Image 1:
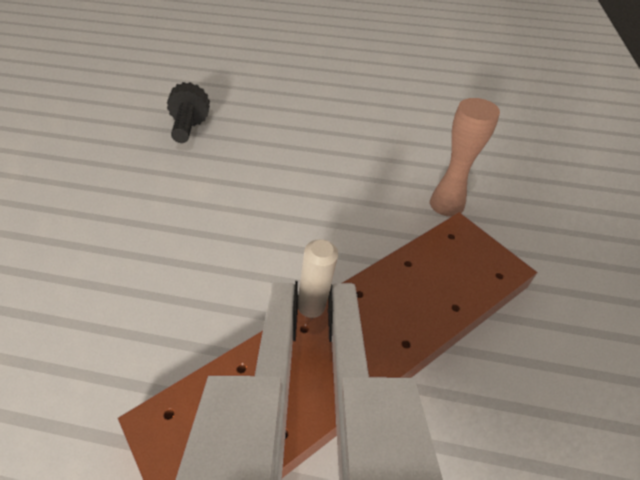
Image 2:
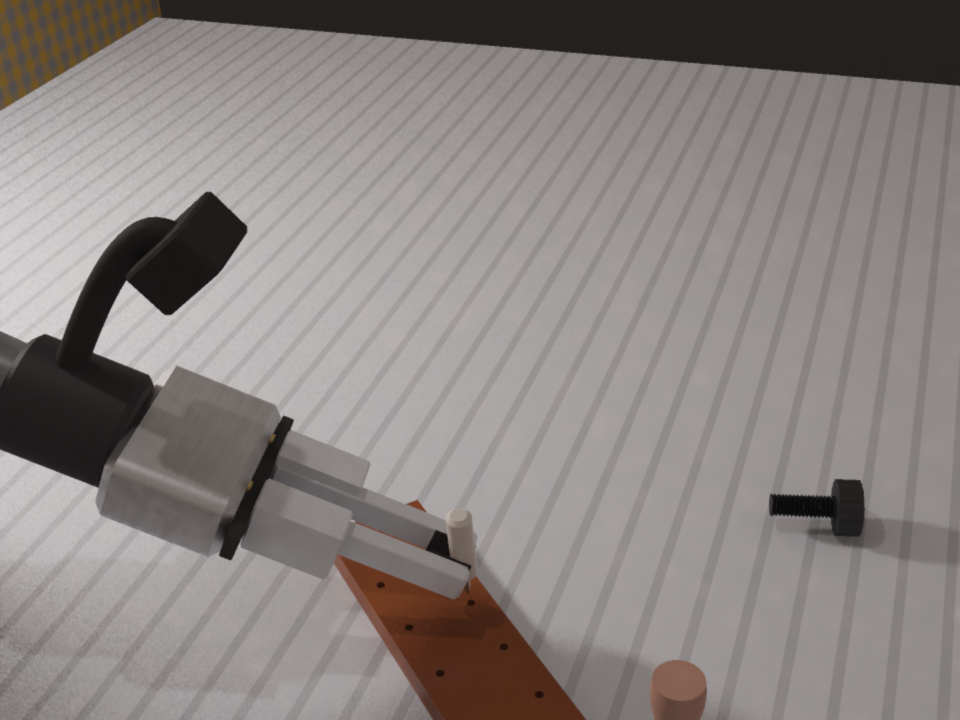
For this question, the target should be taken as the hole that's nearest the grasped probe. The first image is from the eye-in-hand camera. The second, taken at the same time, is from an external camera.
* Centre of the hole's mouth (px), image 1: x=304, y=329
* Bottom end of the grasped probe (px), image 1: x=307, y=323
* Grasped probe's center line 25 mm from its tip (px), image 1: x=313, y=292
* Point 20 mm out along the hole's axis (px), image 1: x=304, y=304
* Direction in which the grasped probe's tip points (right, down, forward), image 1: [-0.12, 0.64, 0.76]
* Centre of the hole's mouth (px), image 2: x=471, y=602
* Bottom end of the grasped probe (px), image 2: x=467, y=594
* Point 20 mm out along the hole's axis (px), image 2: x=469, y=571
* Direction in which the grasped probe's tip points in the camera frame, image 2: [0.07, 0.78, 0.62]
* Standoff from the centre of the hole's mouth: 6.5 mm
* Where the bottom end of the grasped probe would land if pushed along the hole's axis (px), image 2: x=468, y=604
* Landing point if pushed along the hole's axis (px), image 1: x=307, y=331
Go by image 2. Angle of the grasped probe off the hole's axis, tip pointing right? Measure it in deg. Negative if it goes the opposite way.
2
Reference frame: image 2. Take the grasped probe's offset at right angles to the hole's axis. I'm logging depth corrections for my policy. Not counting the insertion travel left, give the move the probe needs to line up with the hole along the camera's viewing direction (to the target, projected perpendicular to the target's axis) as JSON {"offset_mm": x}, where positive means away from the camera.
{"offset_mm": 1.3}
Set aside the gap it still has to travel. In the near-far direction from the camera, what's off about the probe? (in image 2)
It's too near the camera.
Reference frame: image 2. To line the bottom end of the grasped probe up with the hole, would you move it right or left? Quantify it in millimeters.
1.4 mm right
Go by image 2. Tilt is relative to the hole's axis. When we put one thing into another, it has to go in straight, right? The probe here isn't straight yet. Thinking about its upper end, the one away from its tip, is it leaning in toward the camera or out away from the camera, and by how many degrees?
In toward the camera, 5 degrees.
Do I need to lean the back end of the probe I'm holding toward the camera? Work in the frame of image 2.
No.
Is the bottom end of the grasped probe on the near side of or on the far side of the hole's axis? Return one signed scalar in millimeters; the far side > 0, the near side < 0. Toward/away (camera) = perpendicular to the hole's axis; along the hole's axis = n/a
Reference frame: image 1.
-1.2
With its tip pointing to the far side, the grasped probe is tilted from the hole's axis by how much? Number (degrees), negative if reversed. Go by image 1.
1
